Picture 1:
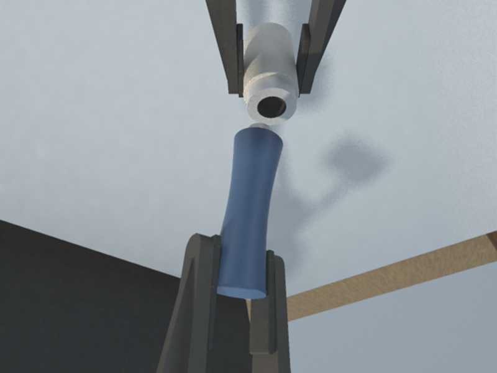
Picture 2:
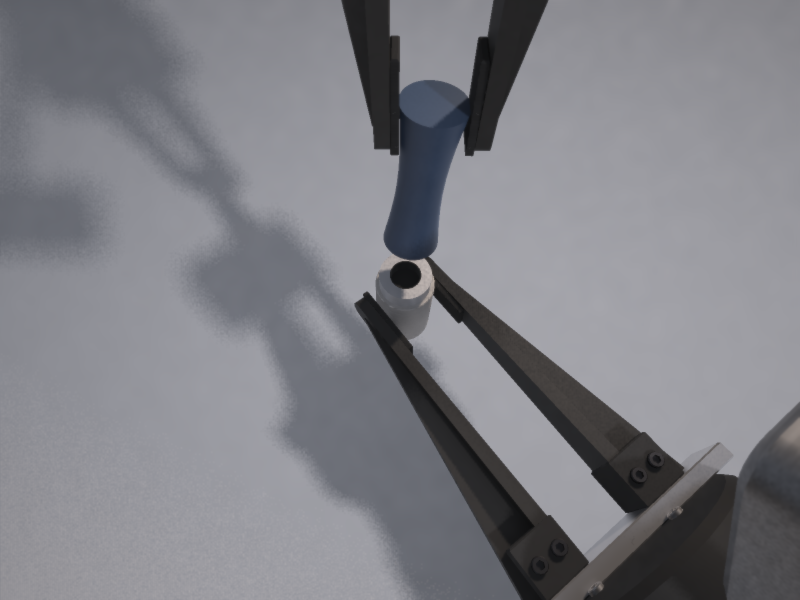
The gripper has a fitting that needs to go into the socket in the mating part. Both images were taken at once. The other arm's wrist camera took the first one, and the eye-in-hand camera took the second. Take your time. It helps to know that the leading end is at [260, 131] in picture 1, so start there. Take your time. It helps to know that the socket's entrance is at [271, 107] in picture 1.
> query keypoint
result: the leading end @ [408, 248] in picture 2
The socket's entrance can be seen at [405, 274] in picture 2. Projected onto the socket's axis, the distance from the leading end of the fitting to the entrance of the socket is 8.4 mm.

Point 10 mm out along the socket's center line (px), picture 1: [272, 126]
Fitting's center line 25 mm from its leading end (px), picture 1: [251, 186]
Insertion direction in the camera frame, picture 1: [0.00, -0.84, 0.55]
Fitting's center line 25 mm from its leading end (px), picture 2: [417, 200]
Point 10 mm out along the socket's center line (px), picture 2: [406, 262]
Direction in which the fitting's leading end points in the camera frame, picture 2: [-0.10, 0.53, 0.85]
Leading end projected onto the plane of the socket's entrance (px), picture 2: [408, 259]
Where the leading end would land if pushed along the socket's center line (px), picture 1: [259, 116]
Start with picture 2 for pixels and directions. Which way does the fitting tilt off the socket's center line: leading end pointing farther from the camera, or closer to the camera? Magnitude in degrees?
8° closer
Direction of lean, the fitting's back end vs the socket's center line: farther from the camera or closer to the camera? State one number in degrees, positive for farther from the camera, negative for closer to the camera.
8
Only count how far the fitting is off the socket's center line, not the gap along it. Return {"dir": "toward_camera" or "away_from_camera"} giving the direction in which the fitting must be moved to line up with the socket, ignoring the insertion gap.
{"dir": "toward_camera"}
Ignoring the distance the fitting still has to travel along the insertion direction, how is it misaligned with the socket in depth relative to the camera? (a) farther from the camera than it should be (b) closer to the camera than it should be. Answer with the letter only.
a
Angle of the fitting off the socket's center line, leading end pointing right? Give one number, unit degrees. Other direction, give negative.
-4
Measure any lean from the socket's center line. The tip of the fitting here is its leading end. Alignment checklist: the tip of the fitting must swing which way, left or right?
right
